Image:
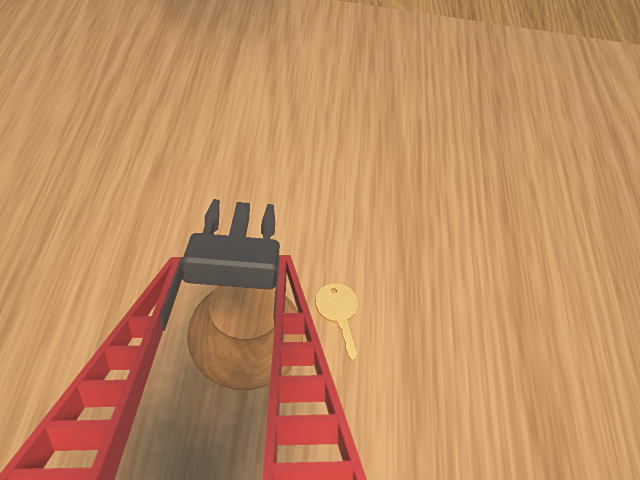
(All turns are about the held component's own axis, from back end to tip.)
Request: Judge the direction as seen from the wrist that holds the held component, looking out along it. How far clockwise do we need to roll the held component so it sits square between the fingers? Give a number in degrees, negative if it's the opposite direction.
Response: -7

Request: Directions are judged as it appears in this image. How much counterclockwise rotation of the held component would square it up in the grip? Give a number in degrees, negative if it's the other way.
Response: 7

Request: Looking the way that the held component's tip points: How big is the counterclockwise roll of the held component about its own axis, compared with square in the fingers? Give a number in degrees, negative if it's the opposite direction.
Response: -7
